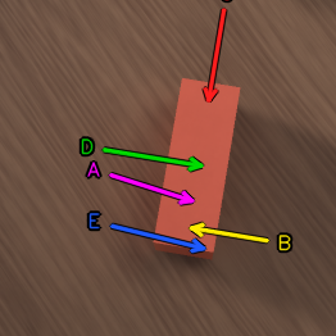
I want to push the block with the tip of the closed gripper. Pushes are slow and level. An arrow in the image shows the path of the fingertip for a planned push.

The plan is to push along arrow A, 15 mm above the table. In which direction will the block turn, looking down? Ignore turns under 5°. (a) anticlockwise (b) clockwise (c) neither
a
